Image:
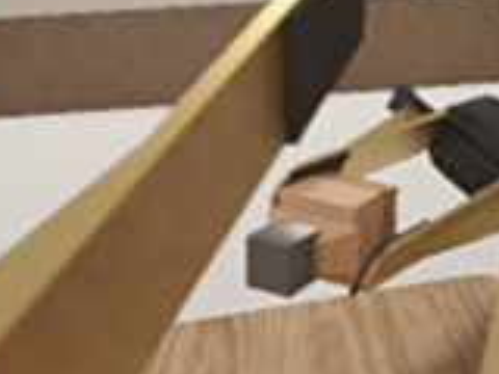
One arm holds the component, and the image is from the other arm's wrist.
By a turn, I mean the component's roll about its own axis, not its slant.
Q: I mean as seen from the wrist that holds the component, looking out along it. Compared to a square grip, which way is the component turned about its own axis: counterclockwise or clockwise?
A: clockwise

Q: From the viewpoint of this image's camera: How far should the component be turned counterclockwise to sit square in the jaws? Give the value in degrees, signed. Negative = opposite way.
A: -28.2

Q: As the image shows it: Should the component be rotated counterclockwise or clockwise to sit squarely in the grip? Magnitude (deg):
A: 28.2 degrees clockwise
